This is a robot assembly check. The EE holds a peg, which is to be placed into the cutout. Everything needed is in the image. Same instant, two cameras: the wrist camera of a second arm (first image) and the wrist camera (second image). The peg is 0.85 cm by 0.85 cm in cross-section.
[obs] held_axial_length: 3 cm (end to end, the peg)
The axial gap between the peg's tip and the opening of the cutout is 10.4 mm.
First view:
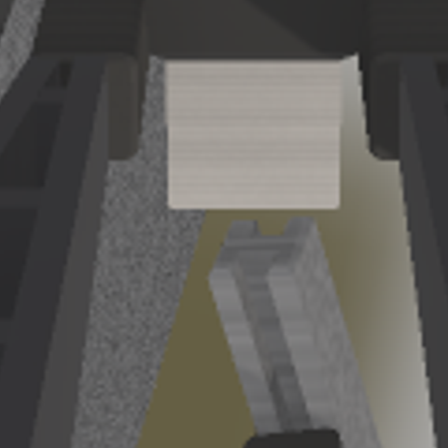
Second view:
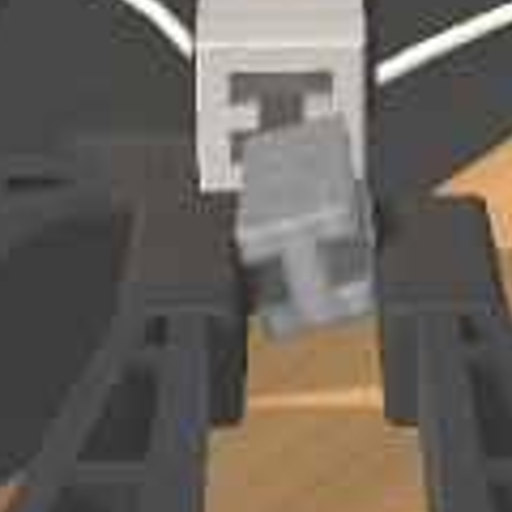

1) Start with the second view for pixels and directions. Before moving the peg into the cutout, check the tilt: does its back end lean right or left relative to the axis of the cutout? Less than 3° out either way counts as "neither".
neither
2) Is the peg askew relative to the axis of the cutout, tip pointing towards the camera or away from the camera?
Away
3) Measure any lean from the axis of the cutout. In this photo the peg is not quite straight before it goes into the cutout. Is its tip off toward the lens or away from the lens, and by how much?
Away from the lens, 15°
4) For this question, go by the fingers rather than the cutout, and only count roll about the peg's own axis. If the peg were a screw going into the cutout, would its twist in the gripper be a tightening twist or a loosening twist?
It would be a loosening twist of 16 degrees.
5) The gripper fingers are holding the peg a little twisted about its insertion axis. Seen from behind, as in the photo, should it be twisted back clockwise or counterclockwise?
Clockwise
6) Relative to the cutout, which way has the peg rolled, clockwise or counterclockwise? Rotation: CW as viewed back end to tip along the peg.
Counterclockwise
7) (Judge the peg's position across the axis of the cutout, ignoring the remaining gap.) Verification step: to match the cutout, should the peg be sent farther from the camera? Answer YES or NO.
YES
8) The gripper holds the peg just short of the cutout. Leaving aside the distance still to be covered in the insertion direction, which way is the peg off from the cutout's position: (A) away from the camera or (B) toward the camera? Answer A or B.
B
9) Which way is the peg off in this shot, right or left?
It's off to the right.
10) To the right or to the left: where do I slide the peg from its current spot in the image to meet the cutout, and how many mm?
To the left, 2.4 mm
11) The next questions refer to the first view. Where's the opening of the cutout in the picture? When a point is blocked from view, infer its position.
(253, 162)
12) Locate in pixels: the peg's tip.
(260, 242)
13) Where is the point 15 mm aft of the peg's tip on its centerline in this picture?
(298, 368)
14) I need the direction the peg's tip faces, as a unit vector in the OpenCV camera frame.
[-0.25, -0.91, -0.34]
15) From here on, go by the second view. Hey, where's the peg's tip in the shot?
(308, 170)
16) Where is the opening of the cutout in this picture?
(281, 118)
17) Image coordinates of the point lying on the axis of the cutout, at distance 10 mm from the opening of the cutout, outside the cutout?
(280, 173)
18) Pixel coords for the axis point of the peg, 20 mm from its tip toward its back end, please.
(308, 236)
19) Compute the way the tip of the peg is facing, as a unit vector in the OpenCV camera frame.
[0.03, -0.14, 0.99]
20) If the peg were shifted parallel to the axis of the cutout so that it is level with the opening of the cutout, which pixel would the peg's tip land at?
(308, 112)
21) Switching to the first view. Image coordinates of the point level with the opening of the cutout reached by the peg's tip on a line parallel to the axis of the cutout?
(260, 148)
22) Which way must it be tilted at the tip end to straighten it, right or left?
right
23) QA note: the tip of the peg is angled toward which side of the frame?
Left
